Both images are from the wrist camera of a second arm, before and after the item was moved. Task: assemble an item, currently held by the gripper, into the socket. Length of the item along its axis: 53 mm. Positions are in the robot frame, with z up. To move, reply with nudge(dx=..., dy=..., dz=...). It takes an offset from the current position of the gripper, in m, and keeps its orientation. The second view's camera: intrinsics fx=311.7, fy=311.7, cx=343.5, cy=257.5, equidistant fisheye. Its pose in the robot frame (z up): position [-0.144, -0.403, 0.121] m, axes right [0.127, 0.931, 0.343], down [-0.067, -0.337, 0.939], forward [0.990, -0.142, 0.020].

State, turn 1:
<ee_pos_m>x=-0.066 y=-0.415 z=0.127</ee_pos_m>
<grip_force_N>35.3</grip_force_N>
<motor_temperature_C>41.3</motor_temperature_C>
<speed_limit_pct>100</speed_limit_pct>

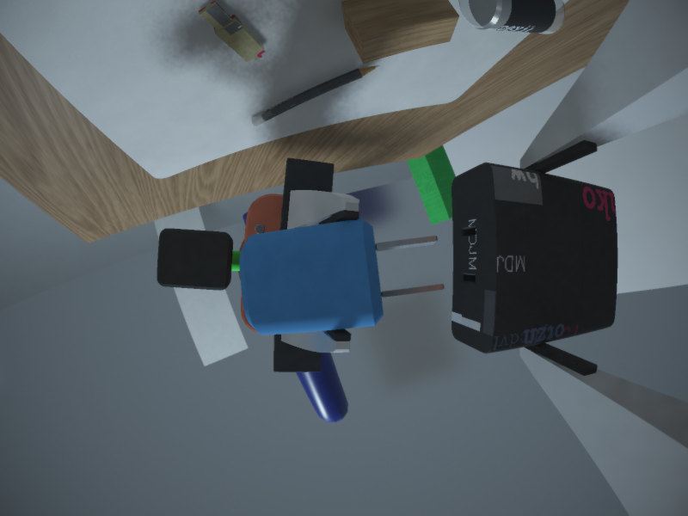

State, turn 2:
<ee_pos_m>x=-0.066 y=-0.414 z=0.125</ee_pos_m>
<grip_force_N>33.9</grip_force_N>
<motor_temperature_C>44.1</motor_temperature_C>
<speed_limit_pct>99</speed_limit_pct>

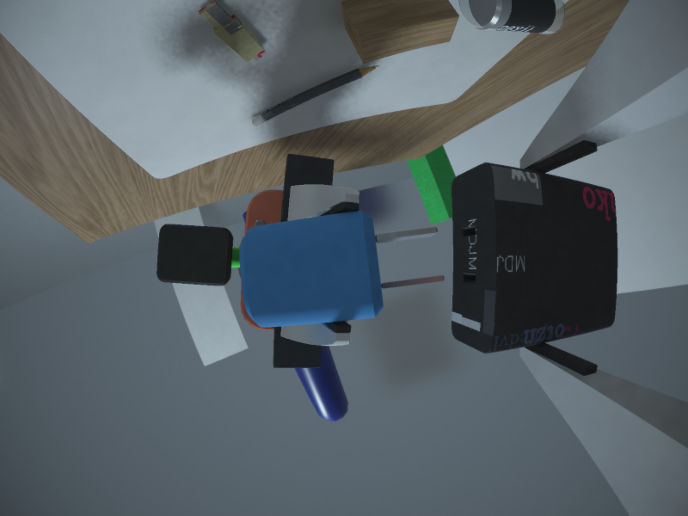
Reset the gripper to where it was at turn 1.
nudge(dx=0.000, dy=-0.001, dz=0.002)
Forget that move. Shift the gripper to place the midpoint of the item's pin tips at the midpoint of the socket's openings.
nudge(dx=0.000, dy=0.008, dz=0.003)
